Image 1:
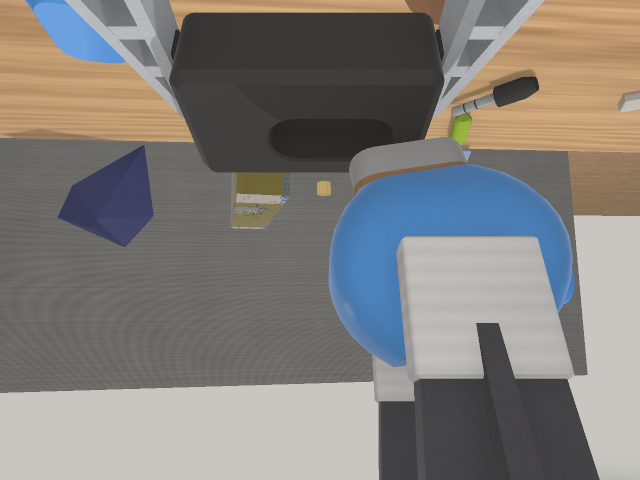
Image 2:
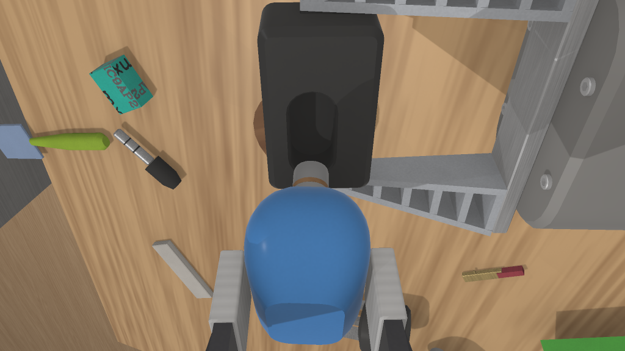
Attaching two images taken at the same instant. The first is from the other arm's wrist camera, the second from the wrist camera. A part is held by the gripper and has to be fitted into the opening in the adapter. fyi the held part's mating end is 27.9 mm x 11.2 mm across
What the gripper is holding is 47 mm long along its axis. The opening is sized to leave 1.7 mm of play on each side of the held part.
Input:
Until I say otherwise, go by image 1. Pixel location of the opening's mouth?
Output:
(331, 141)

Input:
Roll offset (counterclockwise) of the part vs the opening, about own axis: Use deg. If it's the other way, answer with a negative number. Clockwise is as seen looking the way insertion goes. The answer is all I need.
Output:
0

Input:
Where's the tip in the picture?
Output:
(403, 155)

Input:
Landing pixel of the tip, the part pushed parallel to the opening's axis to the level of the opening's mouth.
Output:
(402, 142)

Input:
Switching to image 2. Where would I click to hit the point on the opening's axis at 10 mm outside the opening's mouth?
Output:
(312, 156)

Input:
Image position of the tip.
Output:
(311, 187)

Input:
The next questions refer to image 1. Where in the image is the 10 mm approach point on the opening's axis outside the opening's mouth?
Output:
(331, 174)

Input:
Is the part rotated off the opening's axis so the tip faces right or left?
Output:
left

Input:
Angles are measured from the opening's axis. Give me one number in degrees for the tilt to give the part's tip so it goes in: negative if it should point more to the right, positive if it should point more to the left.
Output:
-10°

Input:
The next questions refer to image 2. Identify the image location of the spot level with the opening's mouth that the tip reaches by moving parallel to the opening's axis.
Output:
(311, 179)

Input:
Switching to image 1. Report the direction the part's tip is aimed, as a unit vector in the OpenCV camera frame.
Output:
[-0.17, -0.91, 0.39]

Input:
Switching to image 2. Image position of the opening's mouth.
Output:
(312, 137)

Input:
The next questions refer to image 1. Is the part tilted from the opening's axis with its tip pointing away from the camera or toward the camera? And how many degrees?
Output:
5° toward

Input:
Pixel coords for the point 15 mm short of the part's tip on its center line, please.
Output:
(420, 208)

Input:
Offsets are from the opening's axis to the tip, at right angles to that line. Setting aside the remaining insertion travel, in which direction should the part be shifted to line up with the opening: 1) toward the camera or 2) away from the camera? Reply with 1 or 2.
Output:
1

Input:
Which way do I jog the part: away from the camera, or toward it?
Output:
toward

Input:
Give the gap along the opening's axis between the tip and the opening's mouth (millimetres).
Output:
3.9

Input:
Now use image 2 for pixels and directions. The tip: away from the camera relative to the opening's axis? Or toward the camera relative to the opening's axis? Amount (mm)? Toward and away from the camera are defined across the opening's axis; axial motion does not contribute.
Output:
17.6 mm away

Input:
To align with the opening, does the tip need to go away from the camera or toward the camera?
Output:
toward
